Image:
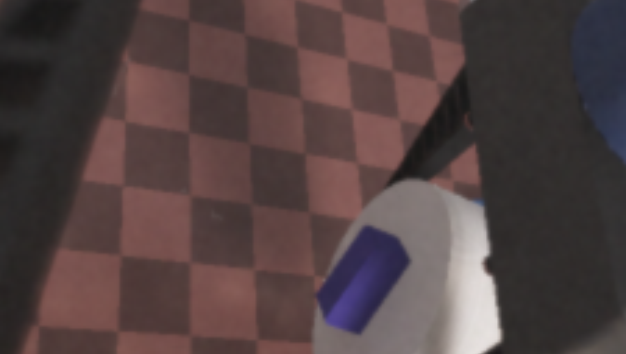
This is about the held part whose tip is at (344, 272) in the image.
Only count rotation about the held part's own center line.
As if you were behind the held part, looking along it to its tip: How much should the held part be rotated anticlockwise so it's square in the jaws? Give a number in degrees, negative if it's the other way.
31
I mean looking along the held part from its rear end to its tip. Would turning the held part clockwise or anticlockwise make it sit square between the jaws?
anticlockwise
